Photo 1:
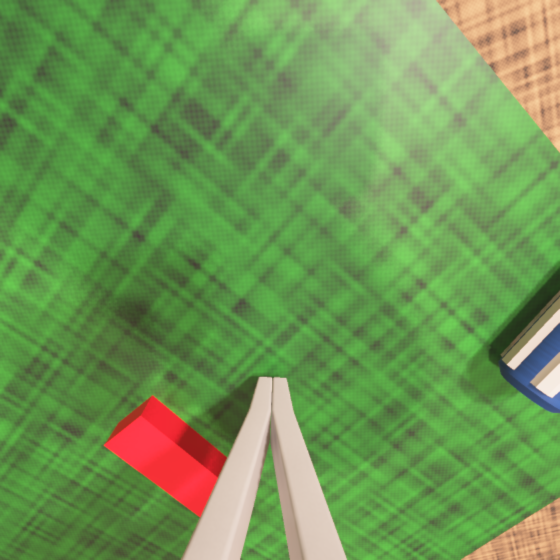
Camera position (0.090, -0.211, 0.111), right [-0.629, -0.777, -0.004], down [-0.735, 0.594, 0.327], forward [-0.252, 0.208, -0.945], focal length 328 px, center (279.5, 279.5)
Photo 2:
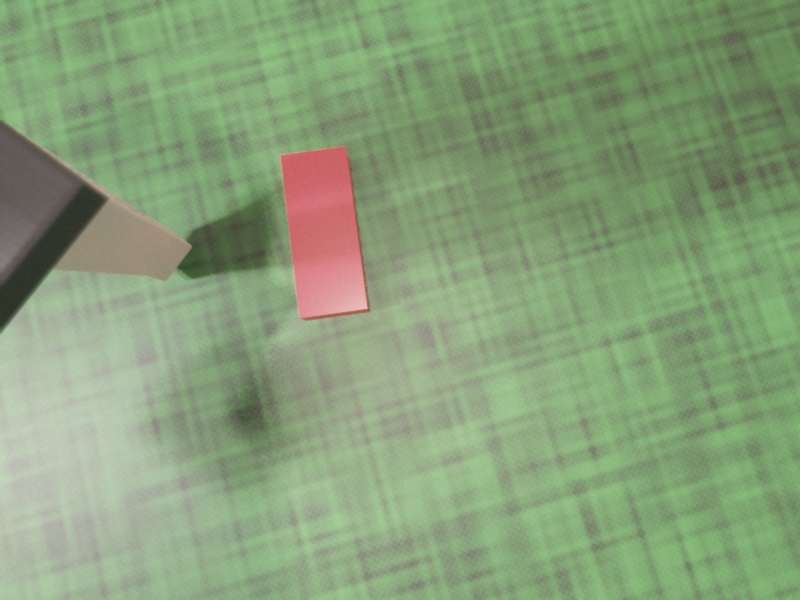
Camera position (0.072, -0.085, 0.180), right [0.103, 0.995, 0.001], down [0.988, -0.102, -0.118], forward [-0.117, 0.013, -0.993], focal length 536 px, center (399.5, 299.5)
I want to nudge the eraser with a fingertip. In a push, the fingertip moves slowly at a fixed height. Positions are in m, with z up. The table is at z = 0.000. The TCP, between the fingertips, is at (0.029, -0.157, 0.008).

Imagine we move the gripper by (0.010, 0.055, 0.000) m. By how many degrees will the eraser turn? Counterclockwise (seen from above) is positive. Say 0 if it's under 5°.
39
